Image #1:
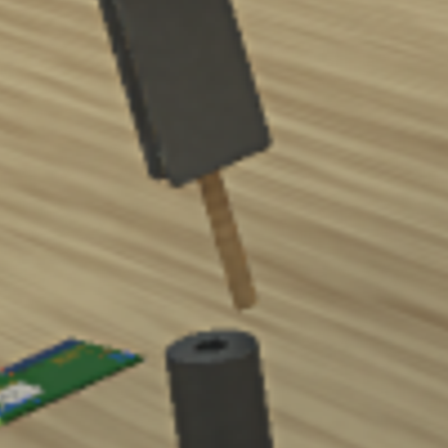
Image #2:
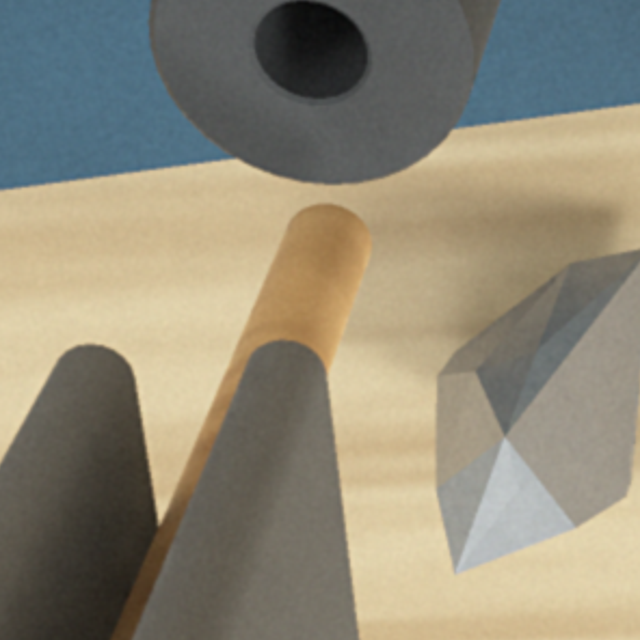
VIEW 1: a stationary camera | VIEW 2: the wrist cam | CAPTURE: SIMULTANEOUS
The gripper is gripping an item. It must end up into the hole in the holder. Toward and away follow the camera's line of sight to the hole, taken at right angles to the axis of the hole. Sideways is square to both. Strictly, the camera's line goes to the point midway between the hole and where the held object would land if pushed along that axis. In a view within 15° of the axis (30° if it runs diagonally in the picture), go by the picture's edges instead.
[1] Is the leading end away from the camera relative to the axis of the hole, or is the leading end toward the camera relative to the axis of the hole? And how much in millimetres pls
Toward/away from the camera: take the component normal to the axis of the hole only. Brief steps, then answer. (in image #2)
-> Image #2: leading end at [328, 242], hole at [309, 52]
Image #1: leading end at [246, 304], hole at [211, 345]
Let g be the gap along the axis, d the offset away from image #2's camera, and s the offset to the right in image #2
s ≈ 4.5 mm
In image #2 it looks 8.6 mm out along the axis: 0.54 g + 0.84 d - 0.03 s = 8.6
In image #1 it looks 6.2 mm out along the axis: 0.94 g - 0.01 d + 0.34 s = 6.2
Solving: g = 5.0 mm, d = 7.2 mm
=> 7.2 mm away
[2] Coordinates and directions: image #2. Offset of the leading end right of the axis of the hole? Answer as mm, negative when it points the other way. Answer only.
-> 4.5
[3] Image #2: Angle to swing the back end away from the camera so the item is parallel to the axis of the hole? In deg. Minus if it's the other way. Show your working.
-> If it were straight, the item would be seen about 37° from end-on
It's seen about 29° from end-on
Its back end leans 37 - 29 = 8° toward the camera, so its leading end points away from the camera
=> 8
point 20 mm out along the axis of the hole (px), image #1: [195, 236]
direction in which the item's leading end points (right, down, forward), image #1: [0.28, 0.95, 0.11]
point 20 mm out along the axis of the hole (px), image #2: [210, 274]
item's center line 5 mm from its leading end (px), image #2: [310, 287]
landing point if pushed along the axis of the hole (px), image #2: [348, 189]
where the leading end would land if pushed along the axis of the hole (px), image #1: [250, 331]
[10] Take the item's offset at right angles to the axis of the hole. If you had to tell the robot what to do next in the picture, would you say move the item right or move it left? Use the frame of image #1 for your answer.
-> I'd say move it left.
